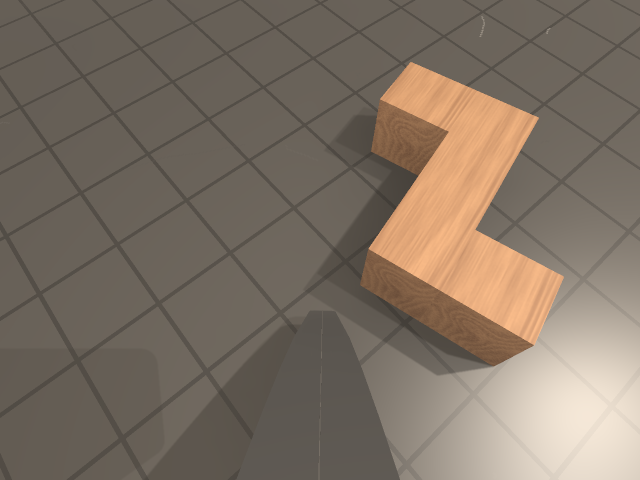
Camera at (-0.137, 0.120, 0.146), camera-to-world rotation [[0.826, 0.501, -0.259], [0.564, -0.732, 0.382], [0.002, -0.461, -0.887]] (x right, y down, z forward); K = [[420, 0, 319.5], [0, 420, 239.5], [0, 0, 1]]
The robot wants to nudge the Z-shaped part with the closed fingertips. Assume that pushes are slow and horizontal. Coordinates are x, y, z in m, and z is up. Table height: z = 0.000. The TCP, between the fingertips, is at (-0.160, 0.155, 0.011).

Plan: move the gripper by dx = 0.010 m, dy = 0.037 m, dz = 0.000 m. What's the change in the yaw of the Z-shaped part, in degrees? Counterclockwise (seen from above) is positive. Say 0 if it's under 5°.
0

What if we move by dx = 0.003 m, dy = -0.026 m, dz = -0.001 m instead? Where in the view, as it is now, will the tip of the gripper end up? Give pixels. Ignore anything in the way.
(282, 389)

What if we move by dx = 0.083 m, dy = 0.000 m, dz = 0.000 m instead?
(566, 478)

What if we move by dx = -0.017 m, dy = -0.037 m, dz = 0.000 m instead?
(207, 382)

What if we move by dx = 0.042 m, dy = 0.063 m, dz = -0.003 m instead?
(513, 245)
